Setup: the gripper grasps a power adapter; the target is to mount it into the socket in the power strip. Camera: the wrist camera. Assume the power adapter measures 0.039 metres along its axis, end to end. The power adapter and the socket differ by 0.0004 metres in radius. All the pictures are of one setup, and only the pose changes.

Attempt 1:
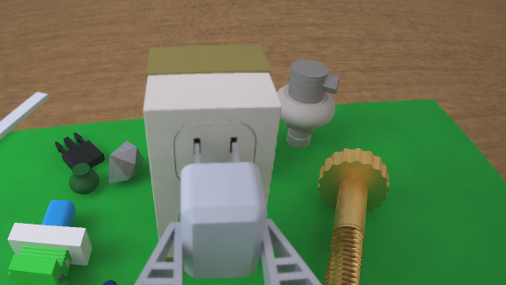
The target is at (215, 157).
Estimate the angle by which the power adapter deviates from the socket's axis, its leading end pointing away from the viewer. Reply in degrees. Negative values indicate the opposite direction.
-1
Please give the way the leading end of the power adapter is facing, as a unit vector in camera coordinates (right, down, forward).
[-0.01, -0.65, 0.76]

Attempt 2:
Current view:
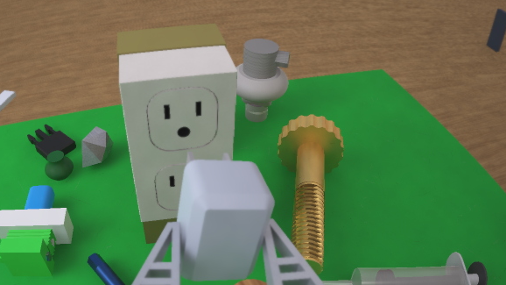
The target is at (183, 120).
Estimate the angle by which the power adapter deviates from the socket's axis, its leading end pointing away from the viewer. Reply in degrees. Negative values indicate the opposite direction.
10
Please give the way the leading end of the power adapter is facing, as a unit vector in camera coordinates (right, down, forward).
[-0.13, -0.50, 0.86]

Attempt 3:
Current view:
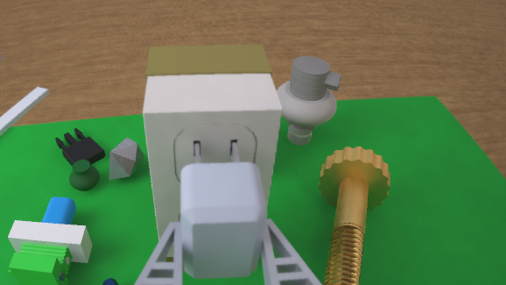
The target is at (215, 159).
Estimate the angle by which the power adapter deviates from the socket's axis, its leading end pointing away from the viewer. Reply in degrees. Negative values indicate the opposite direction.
0
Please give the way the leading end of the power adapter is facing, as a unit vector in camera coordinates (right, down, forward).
[-0.01, -0.65, 0.76]

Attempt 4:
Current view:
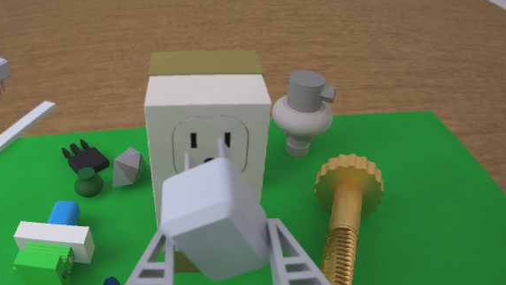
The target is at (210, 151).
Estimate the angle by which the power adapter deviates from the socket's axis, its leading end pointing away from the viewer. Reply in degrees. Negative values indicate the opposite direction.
-4
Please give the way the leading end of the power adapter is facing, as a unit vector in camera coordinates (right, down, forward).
[-0.01, -0.65, 0.76]

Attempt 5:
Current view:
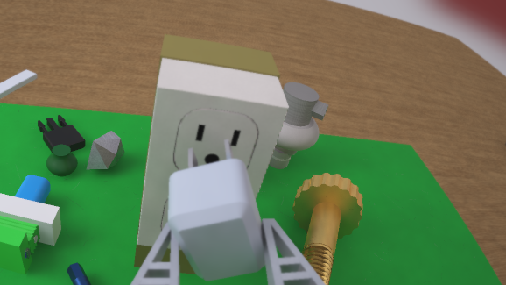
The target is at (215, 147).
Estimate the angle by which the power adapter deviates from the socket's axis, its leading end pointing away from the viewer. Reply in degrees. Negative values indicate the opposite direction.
-4
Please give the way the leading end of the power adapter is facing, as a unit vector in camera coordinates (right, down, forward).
[-0.01, -0.65, 0.76]

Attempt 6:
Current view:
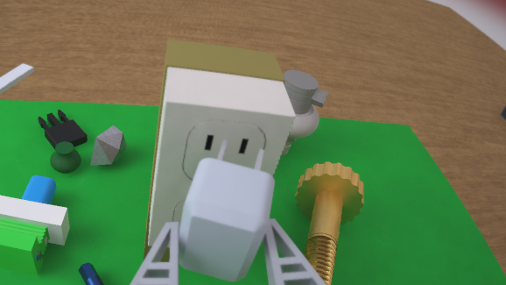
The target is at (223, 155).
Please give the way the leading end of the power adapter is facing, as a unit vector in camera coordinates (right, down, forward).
[0.26, -0.64, 0.72]

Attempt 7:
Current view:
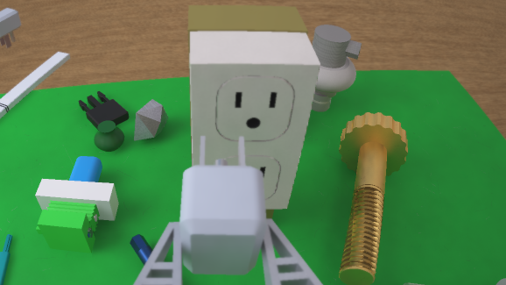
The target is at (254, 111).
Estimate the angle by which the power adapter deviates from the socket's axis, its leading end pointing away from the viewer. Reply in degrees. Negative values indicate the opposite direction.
-6
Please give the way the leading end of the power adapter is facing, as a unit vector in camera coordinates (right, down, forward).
[0.05, -0.77, 0.64]

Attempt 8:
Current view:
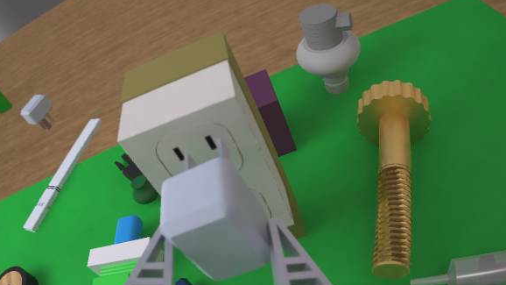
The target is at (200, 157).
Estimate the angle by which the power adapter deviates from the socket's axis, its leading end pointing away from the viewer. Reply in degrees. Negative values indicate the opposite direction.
2
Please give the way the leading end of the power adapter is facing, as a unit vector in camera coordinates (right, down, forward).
[-0.01, -0.65, 0.76]
